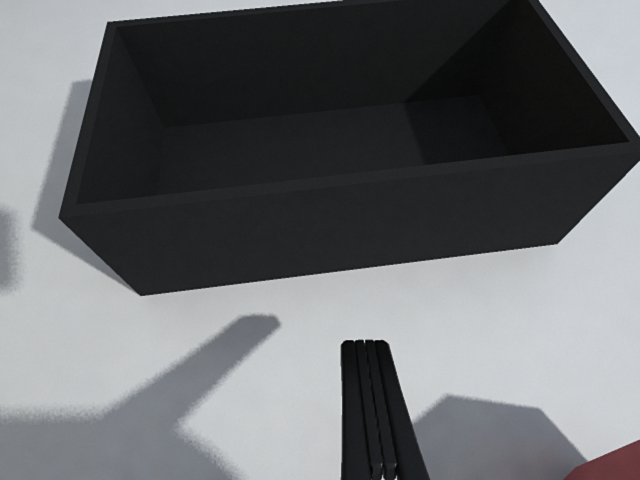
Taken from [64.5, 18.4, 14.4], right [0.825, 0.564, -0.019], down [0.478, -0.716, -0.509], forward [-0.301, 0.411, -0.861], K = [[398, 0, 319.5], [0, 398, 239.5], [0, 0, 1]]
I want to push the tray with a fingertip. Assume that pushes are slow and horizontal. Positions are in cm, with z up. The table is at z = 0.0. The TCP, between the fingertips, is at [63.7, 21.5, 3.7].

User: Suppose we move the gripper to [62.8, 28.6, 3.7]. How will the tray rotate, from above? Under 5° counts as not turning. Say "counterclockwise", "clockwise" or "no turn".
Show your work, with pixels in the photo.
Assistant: The push goes from [364, 345] to [449, 164].
In the photo, it goes mostly up.
The center of mass is at [337, 148]. Projected to the push's height, it's at [338, 117].
The push's line passes right of the center of mass.
Pushing up, right of the center of mass, turns it counterclockwise.
Answer: counterclockwise

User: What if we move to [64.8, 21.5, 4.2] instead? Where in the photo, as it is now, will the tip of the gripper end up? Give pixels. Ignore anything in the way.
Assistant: [405, 366]

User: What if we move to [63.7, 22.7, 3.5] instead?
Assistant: [385, 312]
